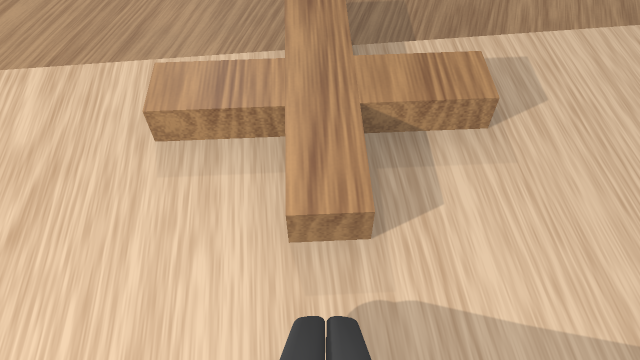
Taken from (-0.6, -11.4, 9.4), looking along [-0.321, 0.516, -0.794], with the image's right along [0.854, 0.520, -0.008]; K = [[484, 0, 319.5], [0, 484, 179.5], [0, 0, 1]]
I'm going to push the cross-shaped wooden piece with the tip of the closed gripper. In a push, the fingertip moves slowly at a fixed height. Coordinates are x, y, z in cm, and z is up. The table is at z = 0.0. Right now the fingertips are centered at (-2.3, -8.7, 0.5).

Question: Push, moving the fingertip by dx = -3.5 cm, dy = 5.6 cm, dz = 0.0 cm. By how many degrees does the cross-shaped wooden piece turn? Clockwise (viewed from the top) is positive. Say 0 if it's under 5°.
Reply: 0
